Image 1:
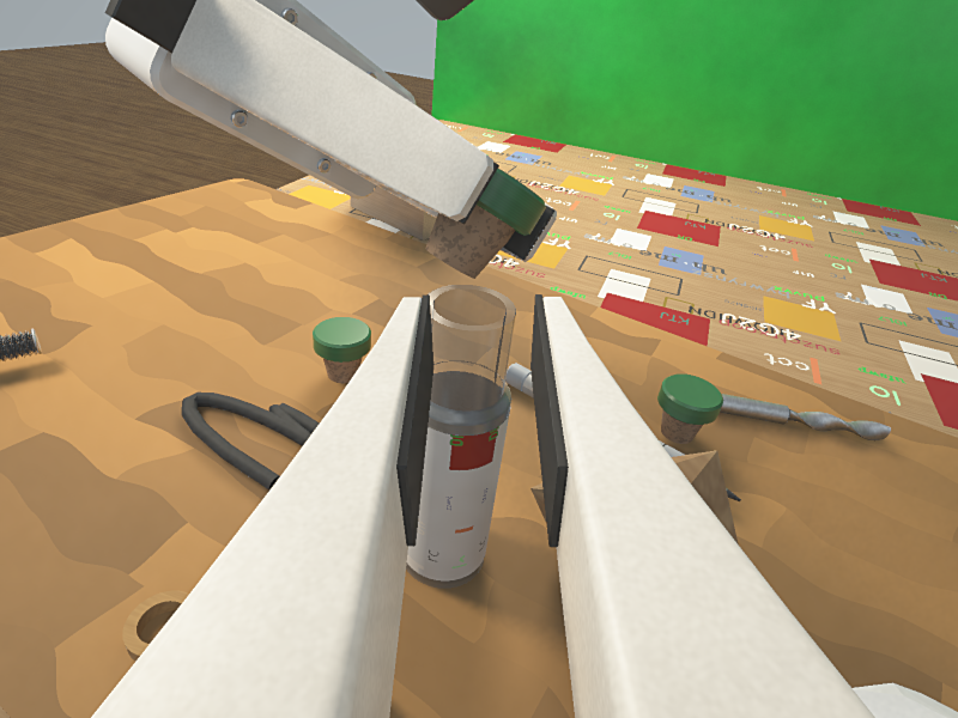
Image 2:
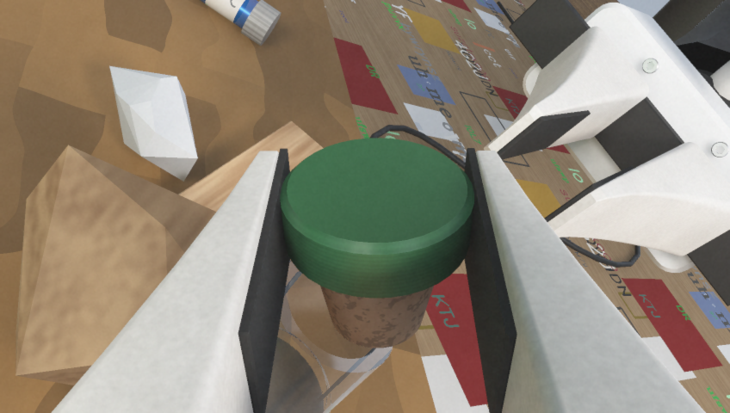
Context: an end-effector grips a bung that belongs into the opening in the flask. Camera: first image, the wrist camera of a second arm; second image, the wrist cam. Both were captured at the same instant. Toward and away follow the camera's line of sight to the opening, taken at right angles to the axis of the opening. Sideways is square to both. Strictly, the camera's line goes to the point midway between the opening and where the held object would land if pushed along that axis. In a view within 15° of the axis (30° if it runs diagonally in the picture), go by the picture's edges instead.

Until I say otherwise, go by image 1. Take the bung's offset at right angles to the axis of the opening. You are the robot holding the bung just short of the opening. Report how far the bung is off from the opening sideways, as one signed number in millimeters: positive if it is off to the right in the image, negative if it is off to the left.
-5.9 mm
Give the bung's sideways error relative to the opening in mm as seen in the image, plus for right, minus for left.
-5.9 mm
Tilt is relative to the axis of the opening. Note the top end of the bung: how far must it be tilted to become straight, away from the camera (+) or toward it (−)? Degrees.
-20.8°
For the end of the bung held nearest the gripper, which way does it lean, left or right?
right
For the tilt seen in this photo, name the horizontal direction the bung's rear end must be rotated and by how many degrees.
Left, 25.5°
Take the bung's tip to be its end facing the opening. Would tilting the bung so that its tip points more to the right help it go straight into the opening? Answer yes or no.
yes
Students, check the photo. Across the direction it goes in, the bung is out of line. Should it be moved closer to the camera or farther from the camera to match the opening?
Closer
